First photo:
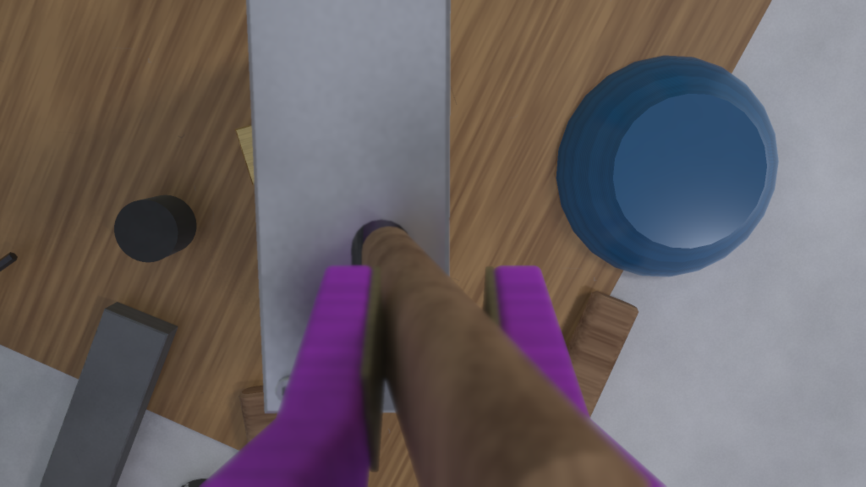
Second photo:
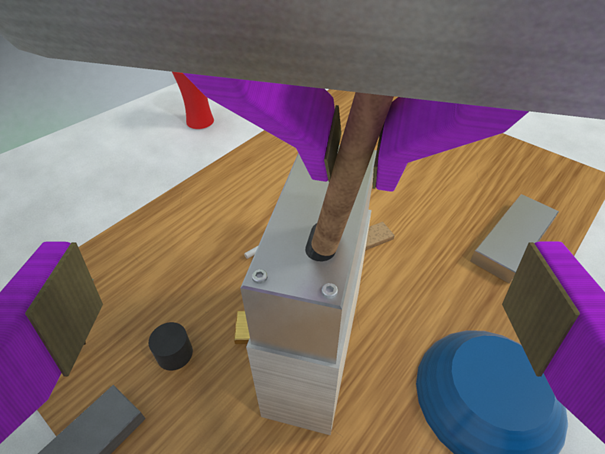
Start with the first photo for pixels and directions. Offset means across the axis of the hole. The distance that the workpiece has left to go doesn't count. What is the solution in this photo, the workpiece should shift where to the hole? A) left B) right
A
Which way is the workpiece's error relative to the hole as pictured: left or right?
Right
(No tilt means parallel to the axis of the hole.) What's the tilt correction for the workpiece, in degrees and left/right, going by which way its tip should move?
10° right
